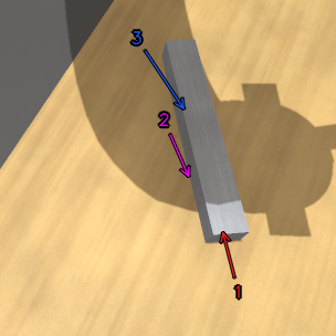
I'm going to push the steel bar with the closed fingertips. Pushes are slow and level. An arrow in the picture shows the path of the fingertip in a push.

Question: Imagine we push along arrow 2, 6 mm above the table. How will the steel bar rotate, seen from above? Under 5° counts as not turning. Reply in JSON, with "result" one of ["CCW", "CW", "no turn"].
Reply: {"result": "no turn"}
